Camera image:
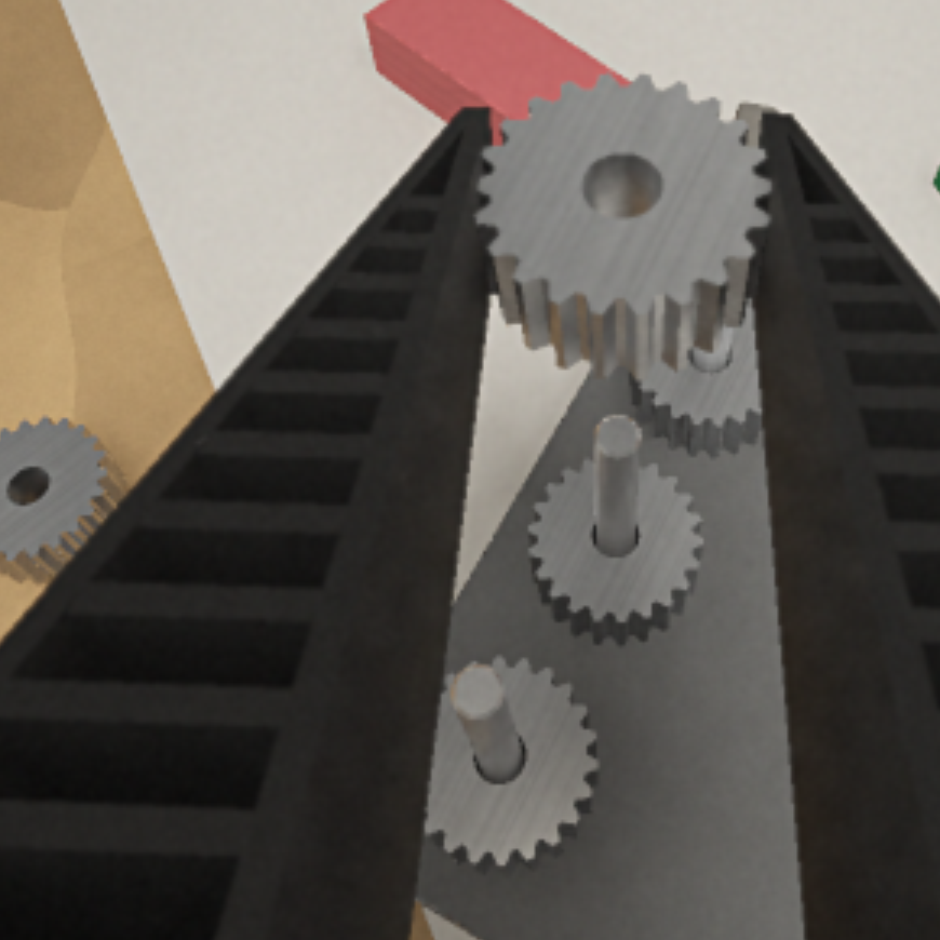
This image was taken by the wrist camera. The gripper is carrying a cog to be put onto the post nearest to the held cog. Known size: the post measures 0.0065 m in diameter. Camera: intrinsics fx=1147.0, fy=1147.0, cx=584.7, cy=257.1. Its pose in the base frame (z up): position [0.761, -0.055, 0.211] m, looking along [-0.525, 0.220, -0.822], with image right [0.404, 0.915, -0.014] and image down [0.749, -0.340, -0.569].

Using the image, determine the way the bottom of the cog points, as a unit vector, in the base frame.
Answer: [-0.02, 0.03, -1.00]
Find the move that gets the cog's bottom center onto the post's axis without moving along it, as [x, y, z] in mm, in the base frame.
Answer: [-0.8, 0.2, 0.0]
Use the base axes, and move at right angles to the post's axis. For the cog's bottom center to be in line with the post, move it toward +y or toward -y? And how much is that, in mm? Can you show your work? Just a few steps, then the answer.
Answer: Move to the right ≈ -0.2 mm, along [0.44, 0.90, 0.00]
Move further from the camera ≈ 0.8 mm, along [-0.90, 0.44, 0.00]
y: -0.2 × 0.9 + 0.8 × 0.44 = 0.2 mm
So: +y, 0.2 mm
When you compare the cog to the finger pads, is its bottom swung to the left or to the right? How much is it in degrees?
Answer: right, 1°
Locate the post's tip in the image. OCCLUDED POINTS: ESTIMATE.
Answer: [617, 434]
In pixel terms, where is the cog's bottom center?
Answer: [623, 258]
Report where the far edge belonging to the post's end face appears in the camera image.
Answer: [618, 416]
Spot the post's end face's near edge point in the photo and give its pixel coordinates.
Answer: [617, 453]
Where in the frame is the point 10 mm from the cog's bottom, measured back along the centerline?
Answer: [622, 203]
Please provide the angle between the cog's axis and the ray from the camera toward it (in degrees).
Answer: 33°
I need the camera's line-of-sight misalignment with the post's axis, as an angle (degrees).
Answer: 26°
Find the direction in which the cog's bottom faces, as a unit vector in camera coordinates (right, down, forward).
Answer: [0.04, 0.54, 0.84]
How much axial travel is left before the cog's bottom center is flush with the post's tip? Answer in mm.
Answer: 43.6 mm
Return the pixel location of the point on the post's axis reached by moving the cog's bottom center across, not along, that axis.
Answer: [621, 252]
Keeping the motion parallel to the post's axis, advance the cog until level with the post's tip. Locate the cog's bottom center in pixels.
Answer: [619, 440]
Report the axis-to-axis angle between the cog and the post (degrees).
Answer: 2°
